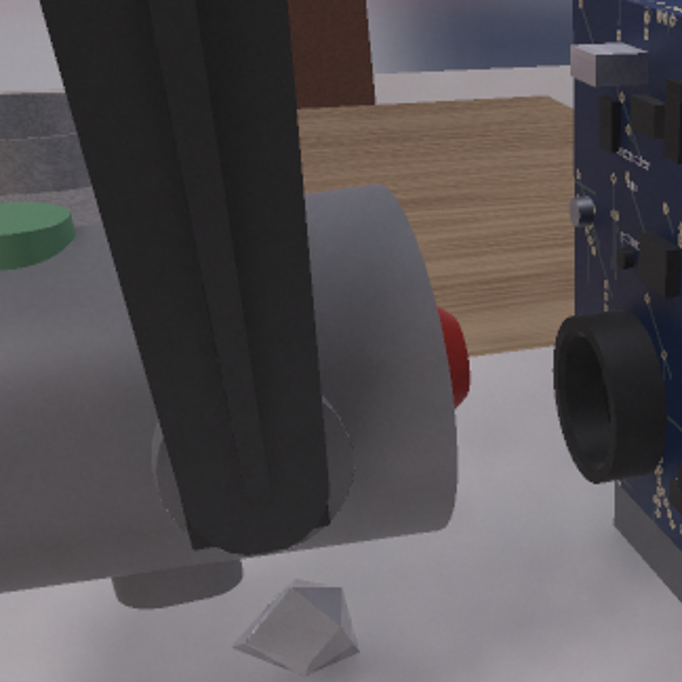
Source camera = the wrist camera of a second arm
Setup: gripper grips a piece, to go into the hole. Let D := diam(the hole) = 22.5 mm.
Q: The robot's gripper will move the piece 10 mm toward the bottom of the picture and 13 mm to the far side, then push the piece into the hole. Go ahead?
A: Yes. It's already straight, so go ahead.
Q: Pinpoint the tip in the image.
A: [456, 356]
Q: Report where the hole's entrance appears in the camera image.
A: [582, 401]
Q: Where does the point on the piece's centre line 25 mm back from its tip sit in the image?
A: [294, 379]
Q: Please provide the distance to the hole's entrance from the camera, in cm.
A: 20.6 cm
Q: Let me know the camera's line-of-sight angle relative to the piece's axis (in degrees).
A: 75°
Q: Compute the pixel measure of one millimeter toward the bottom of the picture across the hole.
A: 5.8
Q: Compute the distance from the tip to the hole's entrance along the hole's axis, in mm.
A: 24 mm
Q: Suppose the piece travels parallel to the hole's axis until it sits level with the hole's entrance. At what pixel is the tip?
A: [599, 336]
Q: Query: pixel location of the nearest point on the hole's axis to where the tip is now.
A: [449, 422]
